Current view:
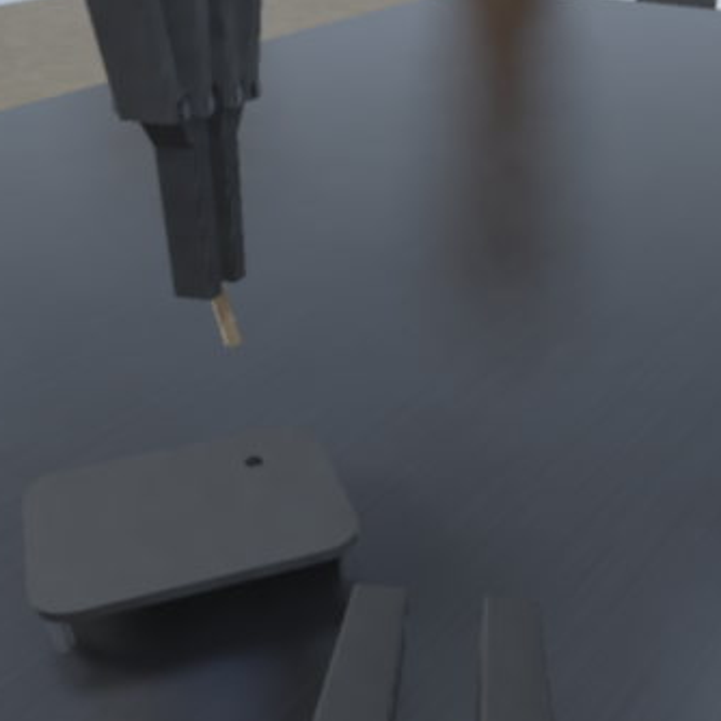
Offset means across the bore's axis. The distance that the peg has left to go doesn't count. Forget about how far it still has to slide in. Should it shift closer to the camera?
Yes
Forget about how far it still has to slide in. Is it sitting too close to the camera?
No
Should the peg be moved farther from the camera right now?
No
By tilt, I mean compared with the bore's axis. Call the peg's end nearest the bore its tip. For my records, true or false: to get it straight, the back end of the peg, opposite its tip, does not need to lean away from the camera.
False
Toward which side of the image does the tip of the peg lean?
Right
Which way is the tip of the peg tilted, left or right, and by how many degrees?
Right, 6 degrees
